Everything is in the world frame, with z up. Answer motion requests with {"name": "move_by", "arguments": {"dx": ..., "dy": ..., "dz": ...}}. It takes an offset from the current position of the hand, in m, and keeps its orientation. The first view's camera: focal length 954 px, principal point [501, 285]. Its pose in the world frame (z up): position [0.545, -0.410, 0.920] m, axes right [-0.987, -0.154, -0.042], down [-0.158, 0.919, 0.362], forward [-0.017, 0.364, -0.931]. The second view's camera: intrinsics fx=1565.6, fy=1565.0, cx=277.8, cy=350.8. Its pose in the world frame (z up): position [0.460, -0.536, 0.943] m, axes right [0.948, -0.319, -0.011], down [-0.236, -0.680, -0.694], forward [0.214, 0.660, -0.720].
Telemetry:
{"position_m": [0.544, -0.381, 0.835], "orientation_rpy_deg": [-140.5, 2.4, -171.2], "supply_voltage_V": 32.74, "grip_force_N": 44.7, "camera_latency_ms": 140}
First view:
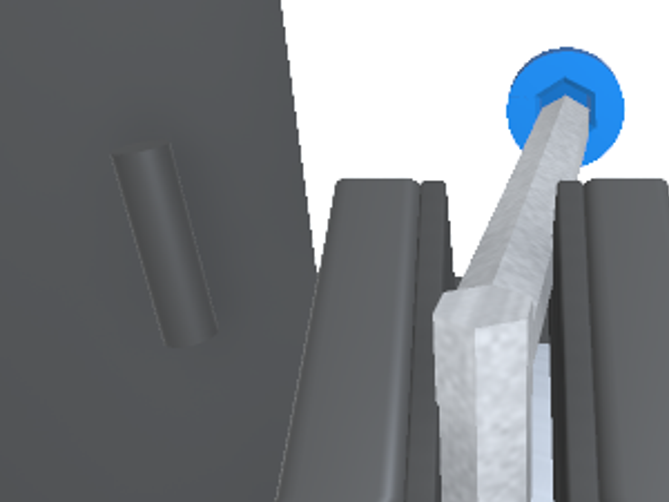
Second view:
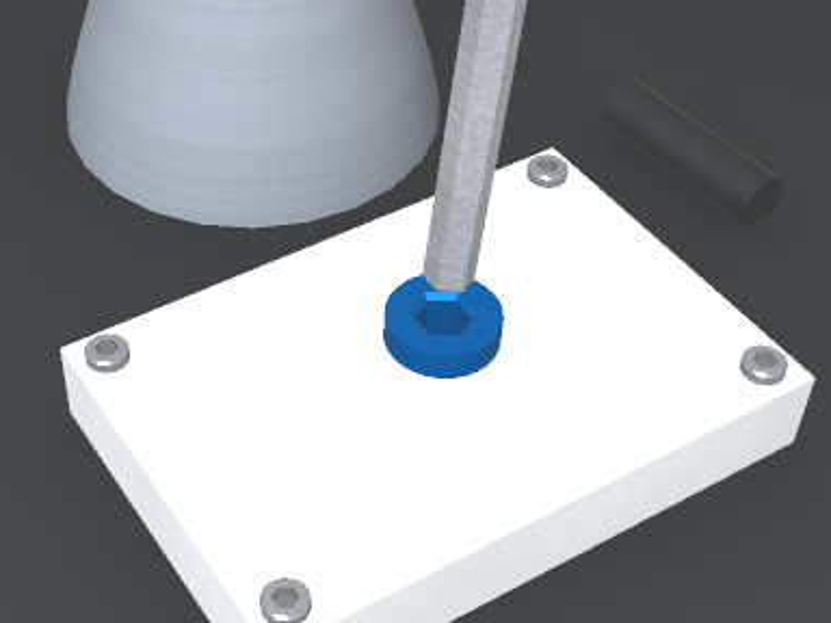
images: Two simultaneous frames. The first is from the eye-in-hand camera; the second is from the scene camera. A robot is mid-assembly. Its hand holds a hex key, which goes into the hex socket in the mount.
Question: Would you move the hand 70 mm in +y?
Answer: {"name": "move_by", "arguments": {"dx": 0.000, "dy": 0.070, "dz": 0.000}}

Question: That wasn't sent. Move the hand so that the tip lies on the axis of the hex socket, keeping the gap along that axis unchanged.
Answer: {"name": "move_by", "arguments": {"dx": 0.000, "dy": 0.000, "dz": 0.000}}
